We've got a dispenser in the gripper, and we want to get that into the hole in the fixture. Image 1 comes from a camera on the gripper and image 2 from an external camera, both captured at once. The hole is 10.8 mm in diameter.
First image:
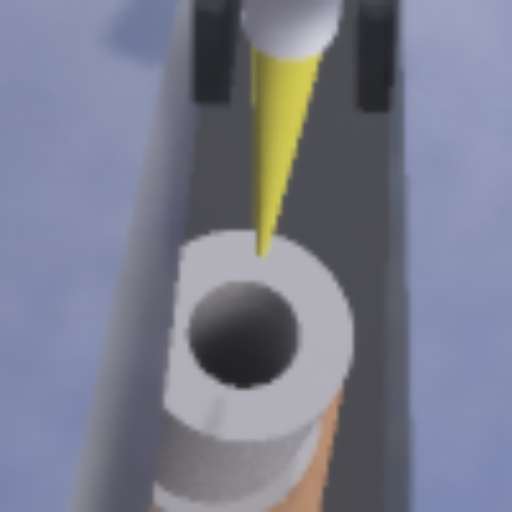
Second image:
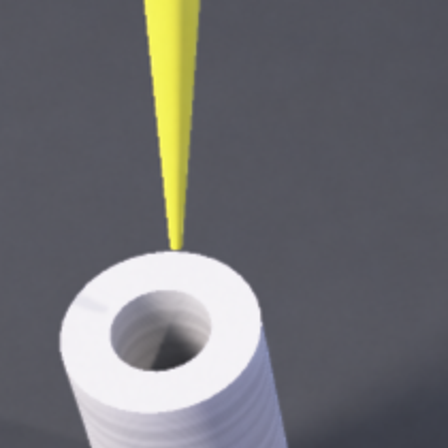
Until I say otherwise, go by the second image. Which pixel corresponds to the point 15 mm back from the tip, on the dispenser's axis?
x=174, y=140
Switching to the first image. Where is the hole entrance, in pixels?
x=244, y=334
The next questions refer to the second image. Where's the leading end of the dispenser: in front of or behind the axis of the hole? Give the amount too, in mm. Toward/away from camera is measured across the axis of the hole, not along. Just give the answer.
1.7 mm in front
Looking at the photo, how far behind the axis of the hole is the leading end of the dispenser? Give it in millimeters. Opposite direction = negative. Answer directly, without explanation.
-1.7
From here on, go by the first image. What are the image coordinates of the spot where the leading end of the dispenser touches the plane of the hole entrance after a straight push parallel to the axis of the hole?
x=246, y=294
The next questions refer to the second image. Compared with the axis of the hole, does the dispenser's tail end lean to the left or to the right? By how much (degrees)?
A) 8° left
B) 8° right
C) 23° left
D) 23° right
B
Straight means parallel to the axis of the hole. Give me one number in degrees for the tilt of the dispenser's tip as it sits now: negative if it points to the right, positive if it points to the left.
+8°
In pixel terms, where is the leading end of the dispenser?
x=176, y=245
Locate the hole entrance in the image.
x=160, y=330
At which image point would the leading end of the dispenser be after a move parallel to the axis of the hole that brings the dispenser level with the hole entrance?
x=197, y=334
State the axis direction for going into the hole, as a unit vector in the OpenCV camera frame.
[0.05, 0.58, 0.82]
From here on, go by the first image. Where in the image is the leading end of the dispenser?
x=261, y=251
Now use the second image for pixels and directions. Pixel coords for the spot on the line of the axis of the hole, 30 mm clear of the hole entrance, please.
x=109, y=135
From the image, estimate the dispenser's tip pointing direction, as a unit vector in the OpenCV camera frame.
[-0.09, 0.60, 0.79]
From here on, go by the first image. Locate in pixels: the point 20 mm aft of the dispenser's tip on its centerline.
x=273, y=148
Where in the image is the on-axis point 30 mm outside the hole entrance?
x=278, y=245
